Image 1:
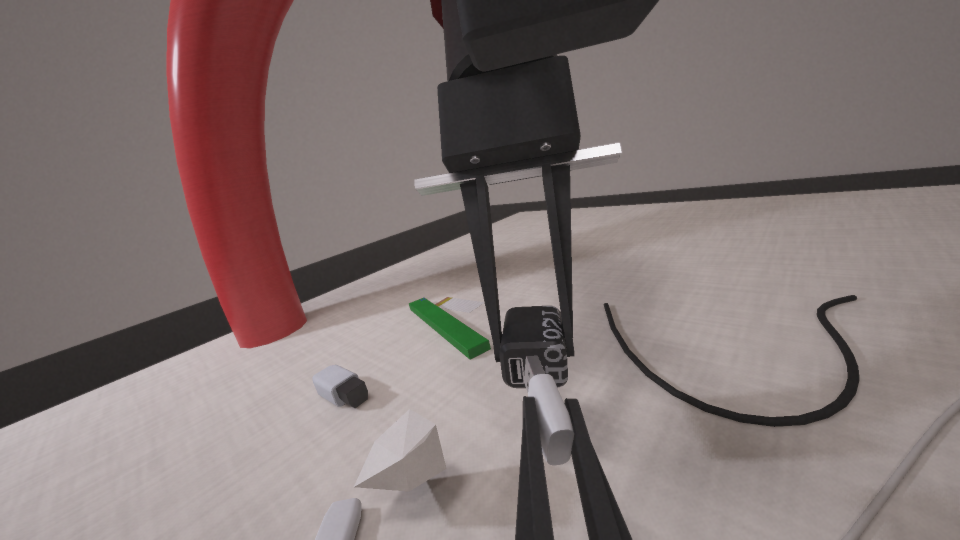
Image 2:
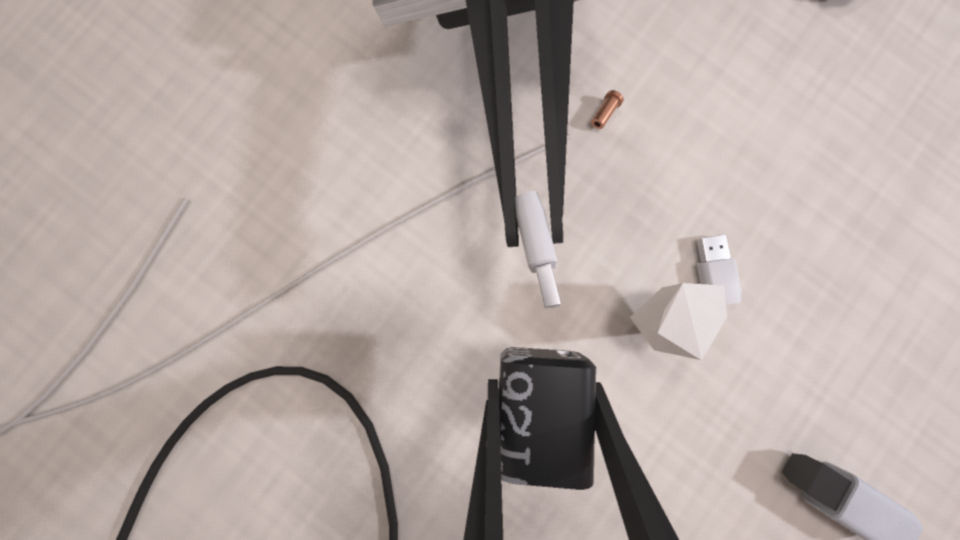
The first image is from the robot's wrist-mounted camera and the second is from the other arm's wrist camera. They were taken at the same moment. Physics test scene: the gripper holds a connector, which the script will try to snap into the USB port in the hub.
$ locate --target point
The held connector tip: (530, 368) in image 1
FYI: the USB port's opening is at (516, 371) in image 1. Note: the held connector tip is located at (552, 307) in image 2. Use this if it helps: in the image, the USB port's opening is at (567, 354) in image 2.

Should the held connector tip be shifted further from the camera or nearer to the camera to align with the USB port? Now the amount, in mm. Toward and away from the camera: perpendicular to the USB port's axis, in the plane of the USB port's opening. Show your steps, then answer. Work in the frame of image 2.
Image 2: tip at (552, 307), USB port at (567, 354)
Image 1: tip at (530, 368), USB port at (516, 371)
Let g be the gap along the axis, d the offset away from image 2's camera, and s the offset to the right in image 2
s ≈ -4.8 mm
In image 2 it looks 12.9 mm out along the axis: 0.99 g + 0.14 d = 12.9
In image 1 it looks -1.5 mm out along the axis: 0.61 g + 0.79 d - 0.02 s = -1.5
Solving: g = 14.9 mm, d = -13.6 mm
Final answer: 13.6 mm further
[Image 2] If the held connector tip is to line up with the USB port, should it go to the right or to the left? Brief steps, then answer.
Tip at (552, 307), USB port at (567, 354)
Gap along the axis ≈ 14.8 mm
Pushed straight in, it lands at (551, 359)
Its miss has a component of 16.2 px to the left
Scale that way ≈ 3.39 px/mm
Offset = 16.2 / 3.39 = 4.8 mm
Final answer: Right
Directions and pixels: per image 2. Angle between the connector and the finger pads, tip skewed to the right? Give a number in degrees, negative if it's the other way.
9
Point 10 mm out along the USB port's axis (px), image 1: (515, 386)
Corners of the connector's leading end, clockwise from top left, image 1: (525, 355), (537, 355), (535, 380), (523, 381)
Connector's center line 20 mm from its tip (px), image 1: (546, 410)
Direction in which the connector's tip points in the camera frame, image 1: [-0.12, -0.41, 0.90]
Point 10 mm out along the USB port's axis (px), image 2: (568, 322)
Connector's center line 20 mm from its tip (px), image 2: (537, 242)
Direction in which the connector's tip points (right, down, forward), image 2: [0.20, 0.96, -0.19]
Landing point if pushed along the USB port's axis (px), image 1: (530, 345)
